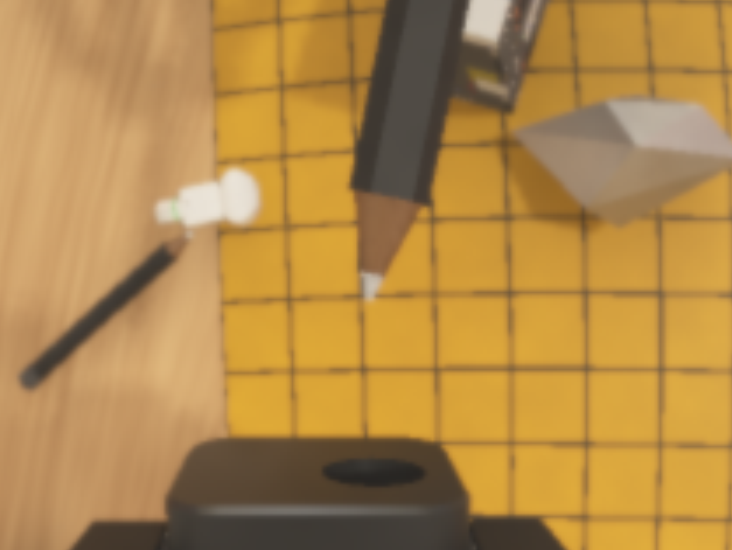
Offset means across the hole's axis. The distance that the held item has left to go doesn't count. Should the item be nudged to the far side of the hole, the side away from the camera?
No
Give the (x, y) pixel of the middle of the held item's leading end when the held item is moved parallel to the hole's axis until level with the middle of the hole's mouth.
(366, 454)
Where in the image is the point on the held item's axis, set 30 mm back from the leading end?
(420, 40)
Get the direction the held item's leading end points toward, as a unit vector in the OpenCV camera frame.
[-0.19, 0.94, 0.30]
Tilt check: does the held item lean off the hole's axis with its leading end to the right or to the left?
Left
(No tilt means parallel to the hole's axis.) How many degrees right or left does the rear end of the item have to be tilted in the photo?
10.9° left.
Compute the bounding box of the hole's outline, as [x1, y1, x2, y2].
[322, 458, 426, 486]
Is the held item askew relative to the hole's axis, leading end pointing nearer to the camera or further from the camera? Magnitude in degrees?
Nearer, 1.3 deg
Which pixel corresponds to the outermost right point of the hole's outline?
(426, 472)
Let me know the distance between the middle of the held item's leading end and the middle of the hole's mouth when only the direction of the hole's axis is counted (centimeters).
1.80 cm
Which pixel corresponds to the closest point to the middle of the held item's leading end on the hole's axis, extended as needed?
(376, 305)
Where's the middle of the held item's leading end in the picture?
(368, 299)
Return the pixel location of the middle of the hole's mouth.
(374, 471)
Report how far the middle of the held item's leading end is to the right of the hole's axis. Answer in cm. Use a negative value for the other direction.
-0.09
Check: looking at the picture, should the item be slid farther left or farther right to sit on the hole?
Farther right
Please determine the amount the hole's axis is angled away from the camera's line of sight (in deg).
74.3 deg
